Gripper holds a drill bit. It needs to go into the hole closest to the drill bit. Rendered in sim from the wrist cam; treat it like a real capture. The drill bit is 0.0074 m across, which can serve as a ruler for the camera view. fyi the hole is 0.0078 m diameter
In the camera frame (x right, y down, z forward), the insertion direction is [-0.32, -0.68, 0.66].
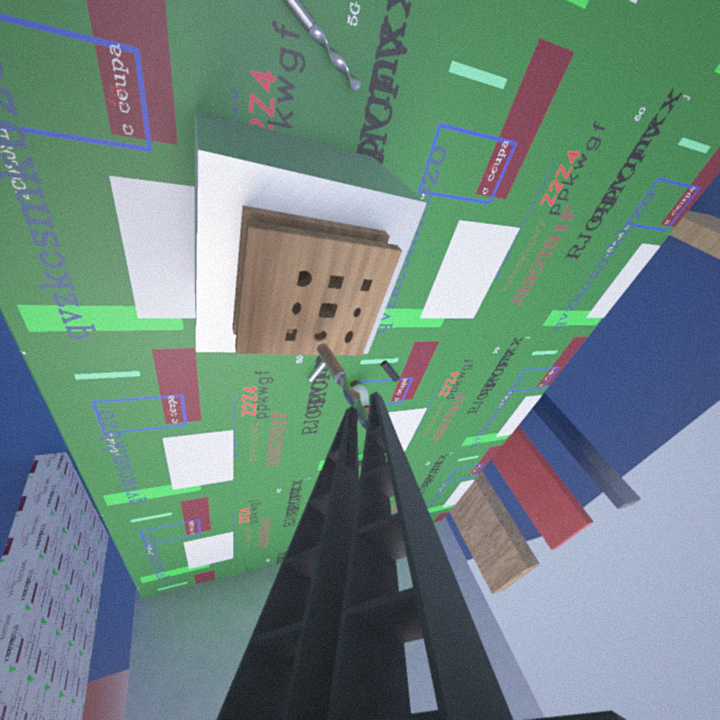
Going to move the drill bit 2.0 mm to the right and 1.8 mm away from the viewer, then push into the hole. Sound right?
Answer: Not yet. Tilt the drill bit's back end 6 degrees to the left and 10 degrees away from the viewer, pivoting on its leading end. Then make that move, and guide it straight in.
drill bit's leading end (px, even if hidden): (322, 348)
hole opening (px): (321, 336)
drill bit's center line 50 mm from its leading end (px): (353, 396)
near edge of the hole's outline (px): (319, 331)
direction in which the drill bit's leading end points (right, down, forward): [-0.38, -0.51, 0.77]
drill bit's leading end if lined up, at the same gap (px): (326, 349)
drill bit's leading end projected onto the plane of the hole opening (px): (317, 335)
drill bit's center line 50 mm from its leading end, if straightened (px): (347, 412)
